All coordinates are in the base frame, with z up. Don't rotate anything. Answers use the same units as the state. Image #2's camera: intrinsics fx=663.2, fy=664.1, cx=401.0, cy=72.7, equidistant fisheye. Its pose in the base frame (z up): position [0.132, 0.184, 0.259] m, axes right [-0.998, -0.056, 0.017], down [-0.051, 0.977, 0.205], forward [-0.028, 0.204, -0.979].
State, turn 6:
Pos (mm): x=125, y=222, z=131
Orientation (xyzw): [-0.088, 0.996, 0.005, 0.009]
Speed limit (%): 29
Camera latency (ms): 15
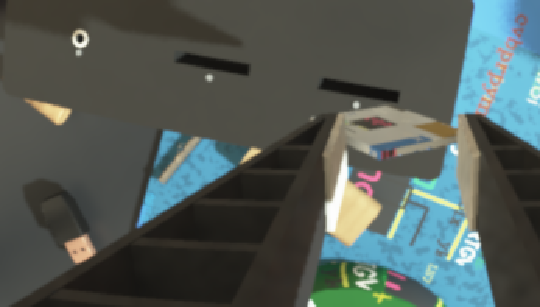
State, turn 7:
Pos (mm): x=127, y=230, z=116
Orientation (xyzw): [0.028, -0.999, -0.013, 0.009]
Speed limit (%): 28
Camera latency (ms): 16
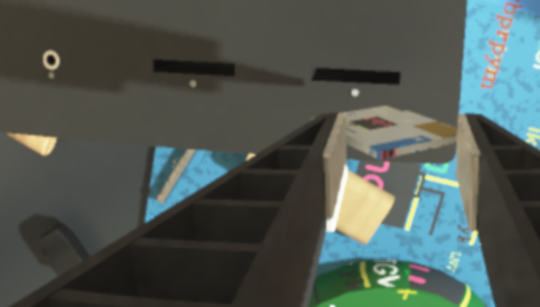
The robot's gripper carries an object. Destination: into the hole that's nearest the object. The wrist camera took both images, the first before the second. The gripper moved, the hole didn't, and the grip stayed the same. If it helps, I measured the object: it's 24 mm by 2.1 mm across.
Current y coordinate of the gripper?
230
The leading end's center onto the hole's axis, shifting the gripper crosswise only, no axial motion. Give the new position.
x=127, y=225, z=116
